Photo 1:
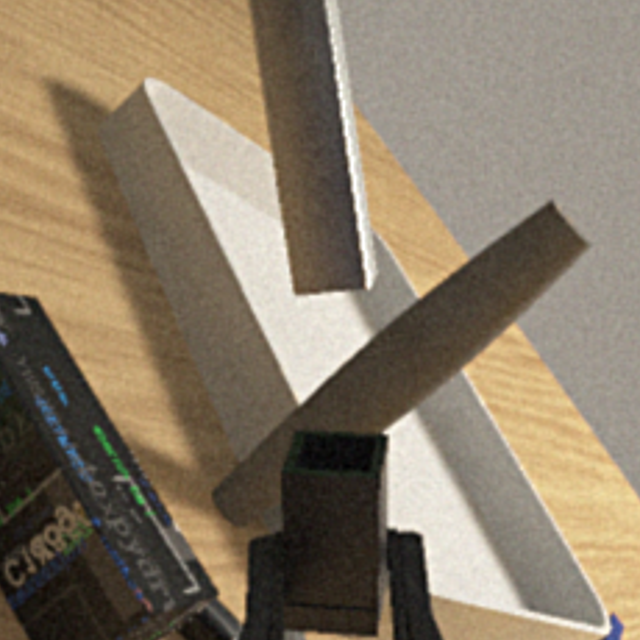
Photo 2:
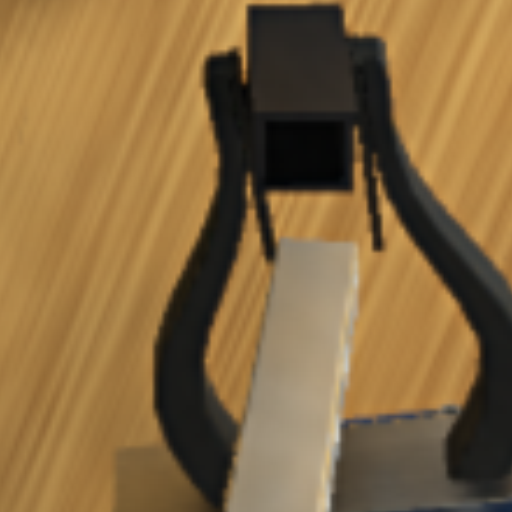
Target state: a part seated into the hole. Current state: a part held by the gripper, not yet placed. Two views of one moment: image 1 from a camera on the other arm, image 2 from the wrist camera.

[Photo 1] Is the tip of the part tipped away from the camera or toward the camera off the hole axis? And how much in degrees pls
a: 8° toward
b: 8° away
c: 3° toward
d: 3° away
a
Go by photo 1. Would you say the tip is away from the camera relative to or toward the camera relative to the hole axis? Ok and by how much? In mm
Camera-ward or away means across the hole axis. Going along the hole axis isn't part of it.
toward, 0.1 mm
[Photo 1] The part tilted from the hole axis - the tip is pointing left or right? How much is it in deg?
right, 8°
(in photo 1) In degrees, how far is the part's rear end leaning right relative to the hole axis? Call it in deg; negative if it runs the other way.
-8
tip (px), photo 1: [336, 284]
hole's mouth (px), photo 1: [336, 452]
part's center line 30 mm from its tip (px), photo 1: [301, 55]
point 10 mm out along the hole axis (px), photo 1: [336, 387]
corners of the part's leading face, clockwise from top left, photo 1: [304, 280], [377, 272], [370, 288], [292, 297]
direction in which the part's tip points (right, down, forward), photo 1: [0.15, 0.97, 0.19]
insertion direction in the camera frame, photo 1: [0.03, 0.94, 0.33]
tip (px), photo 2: [316, 275]
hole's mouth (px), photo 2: [304, 153]
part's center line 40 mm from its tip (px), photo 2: [282, 482]
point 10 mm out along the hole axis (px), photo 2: [308, 199]
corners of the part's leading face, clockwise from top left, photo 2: [276, 237], [359, 243], [356, 311], [275, 306]
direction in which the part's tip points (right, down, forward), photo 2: [0.16, -0.59, 0.79]
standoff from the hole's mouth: 24.7 mm
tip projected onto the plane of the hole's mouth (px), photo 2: [305, 153]
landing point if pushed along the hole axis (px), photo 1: [337, 453]
